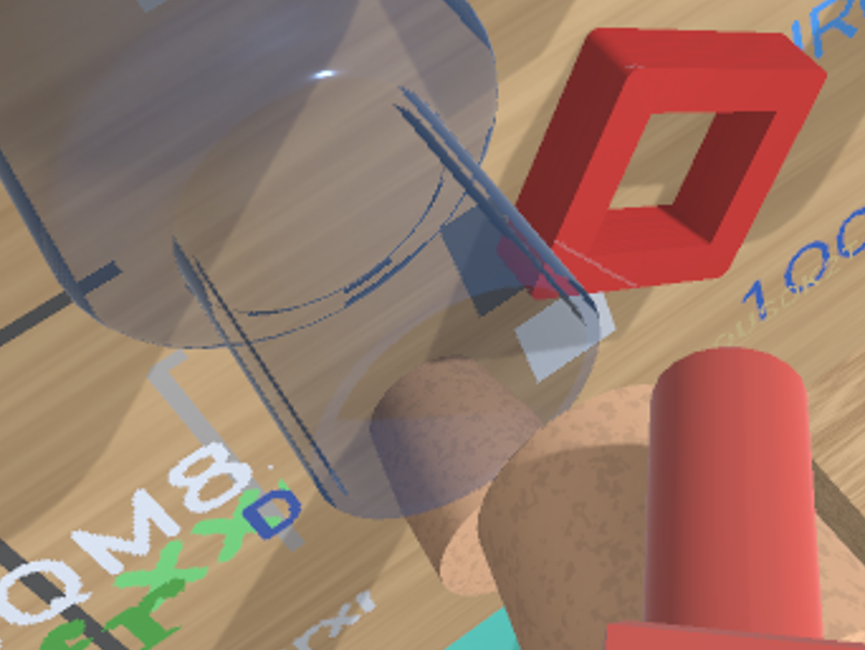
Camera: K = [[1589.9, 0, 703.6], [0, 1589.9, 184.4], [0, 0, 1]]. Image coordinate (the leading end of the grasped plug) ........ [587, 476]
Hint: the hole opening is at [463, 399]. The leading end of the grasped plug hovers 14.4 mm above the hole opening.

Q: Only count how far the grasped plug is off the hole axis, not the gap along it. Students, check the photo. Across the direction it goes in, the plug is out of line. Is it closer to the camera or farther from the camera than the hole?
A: Closer

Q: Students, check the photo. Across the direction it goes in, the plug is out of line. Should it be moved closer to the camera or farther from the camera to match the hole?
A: Farther
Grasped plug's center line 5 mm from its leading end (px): [620, 522]
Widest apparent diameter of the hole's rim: 298 px
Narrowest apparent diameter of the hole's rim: 161 px
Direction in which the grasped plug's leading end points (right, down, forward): [-0.55, -0.60, 0.58]
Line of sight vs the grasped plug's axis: 60 degrees

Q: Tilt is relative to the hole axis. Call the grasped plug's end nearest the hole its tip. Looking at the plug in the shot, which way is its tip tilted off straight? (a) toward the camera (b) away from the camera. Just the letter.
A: b

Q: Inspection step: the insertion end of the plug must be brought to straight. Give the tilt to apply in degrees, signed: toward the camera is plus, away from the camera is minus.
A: 2°
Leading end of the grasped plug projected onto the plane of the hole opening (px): [495, 358]

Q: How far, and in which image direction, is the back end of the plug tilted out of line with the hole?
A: 2° to the left
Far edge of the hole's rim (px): [509, 458]
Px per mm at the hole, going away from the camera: 6.5
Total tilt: 3 degrees
